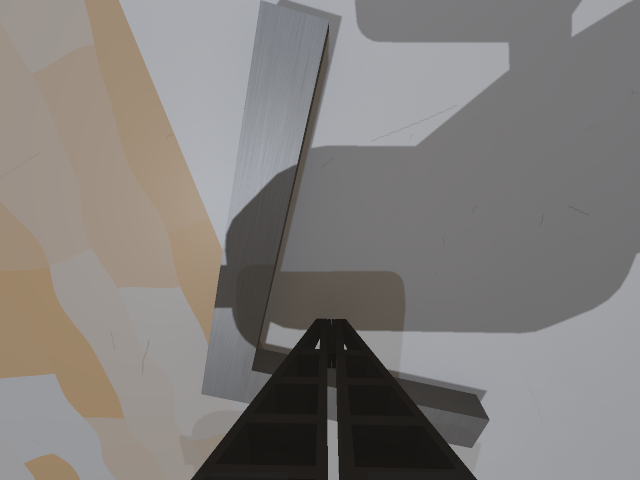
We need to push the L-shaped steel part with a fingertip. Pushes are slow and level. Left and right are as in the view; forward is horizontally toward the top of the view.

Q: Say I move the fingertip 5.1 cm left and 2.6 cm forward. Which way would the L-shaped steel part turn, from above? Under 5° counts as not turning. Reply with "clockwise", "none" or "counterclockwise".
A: none
